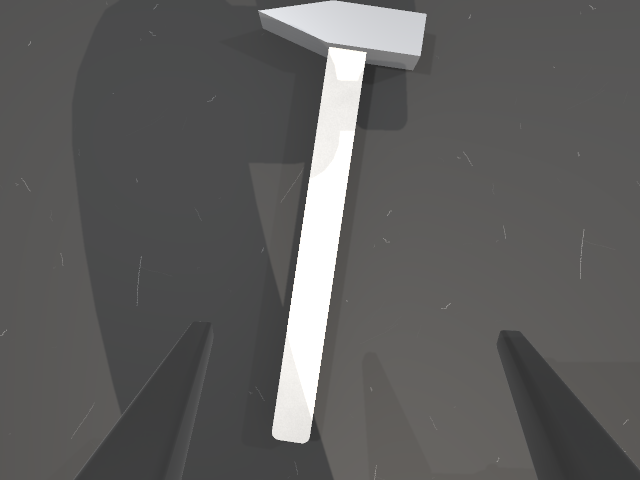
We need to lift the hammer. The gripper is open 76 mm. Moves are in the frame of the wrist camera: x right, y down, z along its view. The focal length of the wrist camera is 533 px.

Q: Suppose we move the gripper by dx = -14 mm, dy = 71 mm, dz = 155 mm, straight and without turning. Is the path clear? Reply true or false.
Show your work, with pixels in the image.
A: Path of the gripper's tip: (355, 334) to (312, 413)
Height above the table: 138 mm to -18 mm
After 150 mm, a finger hits the table at (389, 414).
Answer: false
